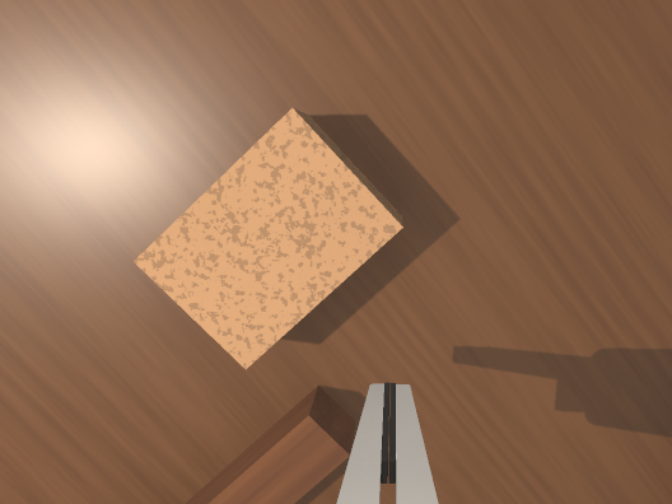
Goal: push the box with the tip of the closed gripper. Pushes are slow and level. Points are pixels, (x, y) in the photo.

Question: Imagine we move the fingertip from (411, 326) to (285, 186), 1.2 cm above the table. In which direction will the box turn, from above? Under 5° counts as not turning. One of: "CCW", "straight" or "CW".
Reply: CCW
